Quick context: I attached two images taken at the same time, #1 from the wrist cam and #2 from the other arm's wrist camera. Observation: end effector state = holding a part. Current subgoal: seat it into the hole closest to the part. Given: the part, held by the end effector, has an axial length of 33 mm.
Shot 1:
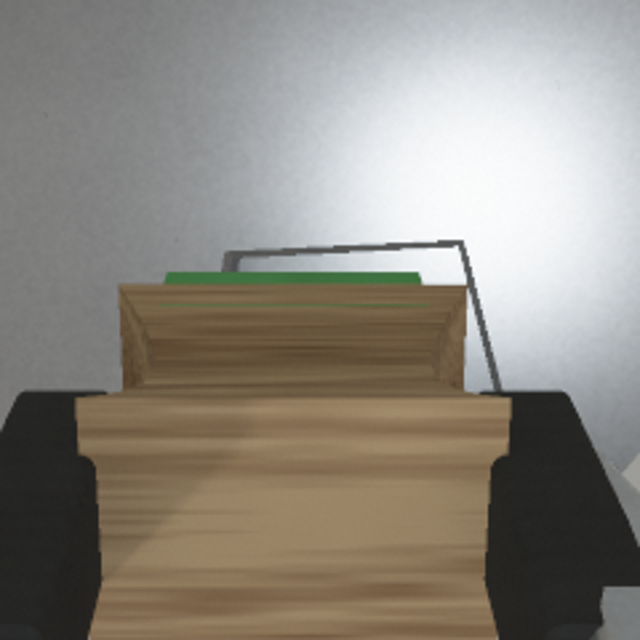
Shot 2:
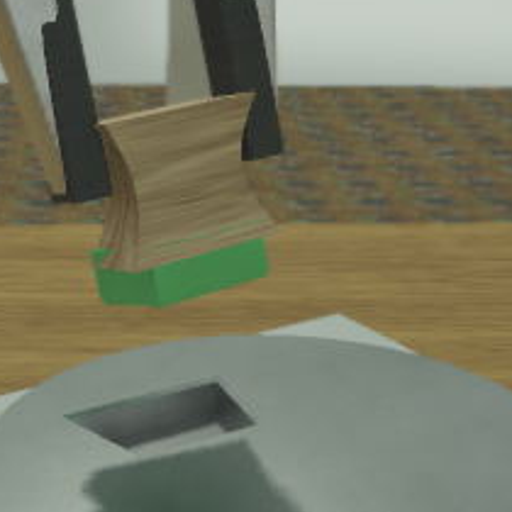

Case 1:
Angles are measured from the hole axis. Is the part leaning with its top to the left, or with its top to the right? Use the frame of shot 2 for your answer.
Top to the left
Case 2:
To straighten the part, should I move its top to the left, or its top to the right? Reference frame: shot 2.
Top to the right
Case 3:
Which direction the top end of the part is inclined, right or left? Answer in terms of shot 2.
It is inclined to the left.
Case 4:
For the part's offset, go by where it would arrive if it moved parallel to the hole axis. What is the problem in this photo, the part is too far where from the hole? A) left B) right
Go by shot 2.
B
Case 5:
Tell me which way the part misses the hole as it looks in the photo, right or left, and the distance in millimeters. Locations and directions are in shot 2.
Right, 3.6 millimeters
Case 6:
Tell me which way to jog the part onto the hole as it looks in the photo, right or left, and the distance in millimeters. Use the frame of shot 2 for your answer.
Left, 3.6 millimeters
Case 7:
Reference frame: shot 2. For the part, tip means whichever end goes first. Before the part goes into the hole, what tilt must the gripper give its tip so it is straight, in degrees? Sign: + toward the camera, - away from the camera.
-10°
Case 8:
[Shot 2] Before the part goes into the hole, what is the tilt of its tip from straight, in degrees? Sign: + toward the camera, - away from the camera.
+10°
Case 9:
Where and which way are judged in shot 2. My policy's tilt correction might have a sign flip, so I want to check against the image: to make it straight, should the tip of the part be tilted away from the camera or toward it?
The tip should be tilted away from the camera.
